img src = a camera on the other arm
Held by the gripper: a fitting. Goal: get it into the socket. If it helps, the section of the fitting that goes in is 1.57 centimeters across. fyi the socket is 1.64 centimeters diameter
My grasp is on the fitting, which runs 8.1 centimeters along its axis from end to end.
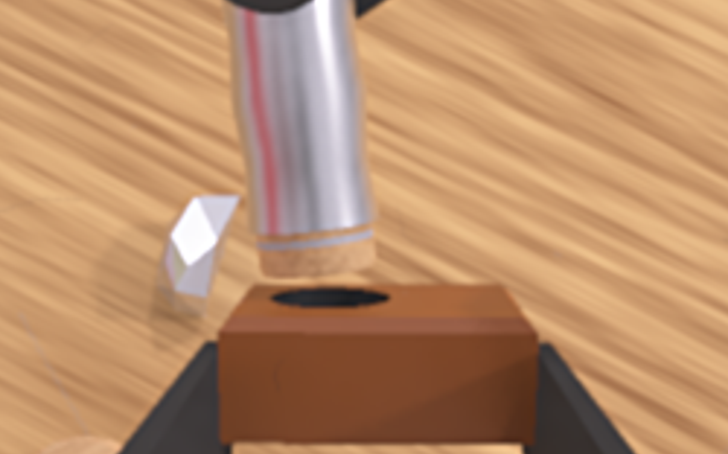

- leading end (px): (318, 269)
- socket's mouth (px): (330, 297)
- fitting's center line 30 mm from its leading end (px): (292, 40)
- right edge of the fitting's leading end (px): (372, 263)
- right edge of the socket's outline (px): (390, 297)
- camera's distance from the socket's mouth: 14.1 cm
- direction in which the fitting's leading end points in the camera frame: [0.10, 0.97, 0.20]
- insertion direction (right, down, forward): [0.00, 0.98, 0.22]
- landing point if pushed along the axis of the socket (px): (318, 296)
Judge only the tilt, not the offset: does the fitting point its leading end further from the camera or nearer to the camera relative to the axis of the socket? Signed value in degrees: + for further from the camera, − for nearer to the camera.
-1.3
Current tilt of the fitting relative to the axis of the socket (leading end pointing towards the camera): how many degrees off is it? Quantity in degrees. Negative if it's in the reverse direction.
1.3
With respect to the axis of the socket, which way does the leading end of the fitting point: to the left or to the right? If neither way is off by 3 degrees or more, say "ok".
right
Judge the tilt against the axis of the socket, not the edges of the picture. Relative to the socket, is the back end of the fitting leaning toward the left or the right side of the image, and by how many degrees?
Toward the left side, 6.0 degrees
